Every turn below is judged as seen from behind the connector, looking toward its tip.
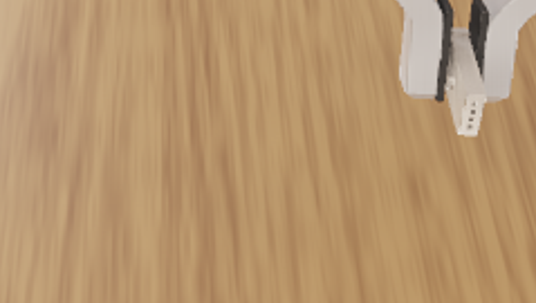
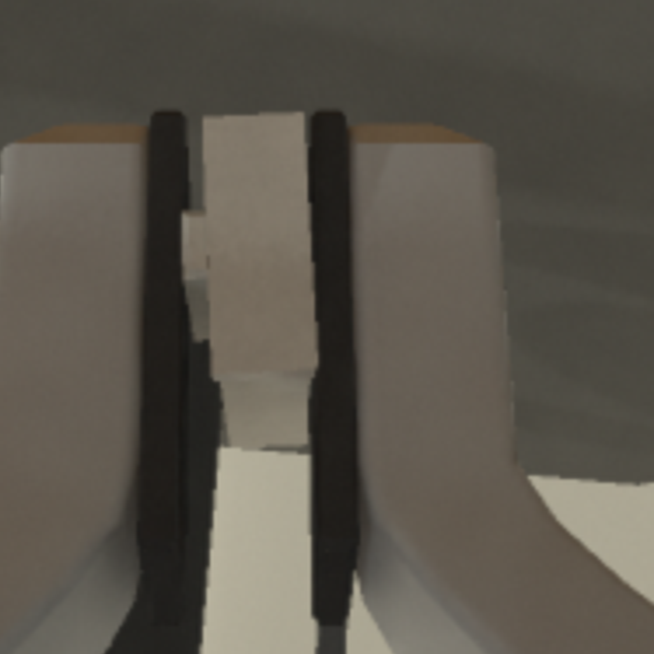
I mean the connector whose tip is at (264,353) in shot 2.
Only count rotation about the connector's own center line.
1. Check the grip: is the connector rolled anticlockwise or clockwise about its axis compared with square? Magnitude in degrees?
3 degrees anticlockwise
